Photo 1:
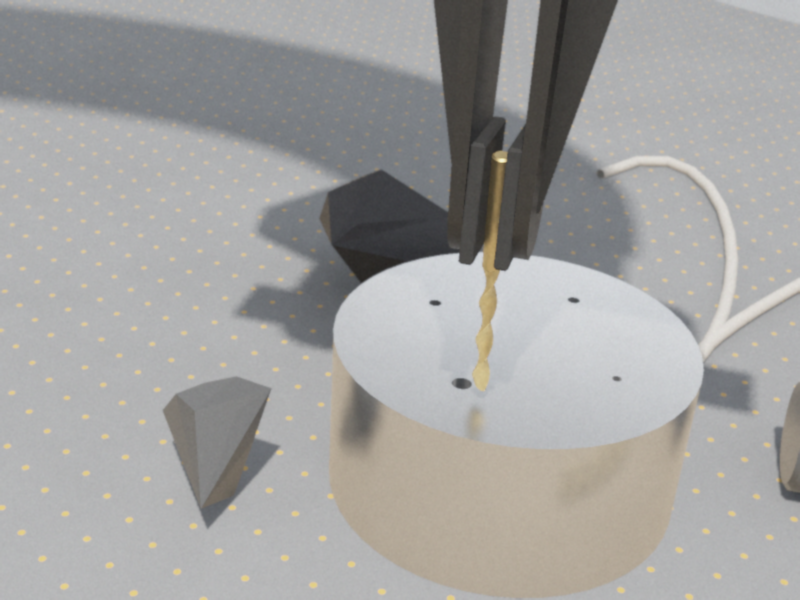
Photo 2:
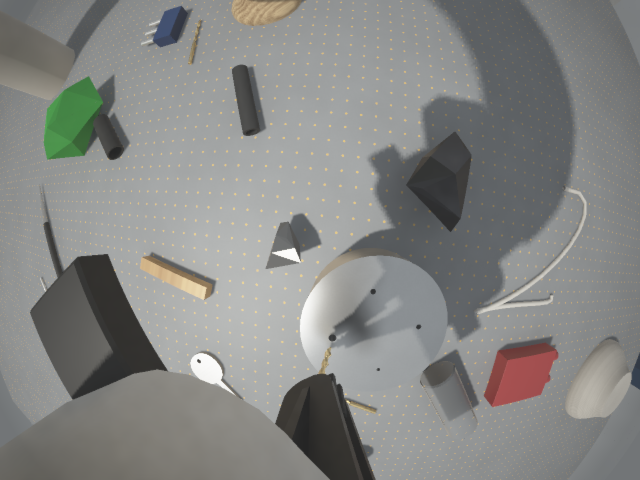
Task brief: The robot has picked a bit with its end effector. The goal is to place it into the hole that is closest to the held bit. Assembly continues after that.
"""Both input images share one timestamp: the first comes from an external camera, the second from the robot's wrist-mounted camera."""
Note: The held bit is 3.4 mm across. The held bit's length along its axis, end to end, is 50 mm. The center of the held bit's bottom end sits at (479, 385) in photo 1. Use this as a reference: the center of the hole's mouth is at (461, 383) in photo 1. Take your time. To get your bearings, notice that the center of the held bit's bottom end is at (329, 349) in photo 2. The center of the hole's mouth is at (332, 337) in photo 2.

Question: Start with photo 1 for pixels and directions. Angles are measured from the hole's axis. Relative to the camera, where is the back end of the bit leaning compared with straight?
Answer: Toward the camera

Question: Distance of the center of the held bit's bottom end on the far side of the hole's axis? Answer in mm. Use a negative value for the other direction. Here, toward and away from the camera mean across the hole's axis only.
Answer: -4.3

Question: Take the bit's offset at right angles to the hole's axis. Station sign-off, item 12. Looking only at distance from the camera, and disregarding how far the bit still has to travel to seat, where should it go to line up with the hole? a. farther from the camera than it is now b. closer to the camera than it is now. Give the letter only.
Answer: a
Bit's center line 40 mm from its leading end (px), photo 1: (497, 206)
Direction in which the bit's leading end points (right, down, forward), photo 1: [-0.03, 0.81, 0.59]
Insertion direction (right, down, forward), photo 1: [-0.06, 0.87, 0.49]
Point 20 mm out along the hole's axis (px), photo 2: (330, 356)
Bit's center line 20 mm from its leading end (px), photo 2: (322, 372)
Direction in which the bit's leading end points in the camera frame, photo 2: [0.18, -0.13, 0.97]
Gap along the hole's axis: 2.8 mm
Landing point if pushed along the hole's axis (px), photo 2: (329, 347)
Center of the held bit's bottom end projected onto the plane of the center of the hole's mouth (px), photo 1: (478, 397)
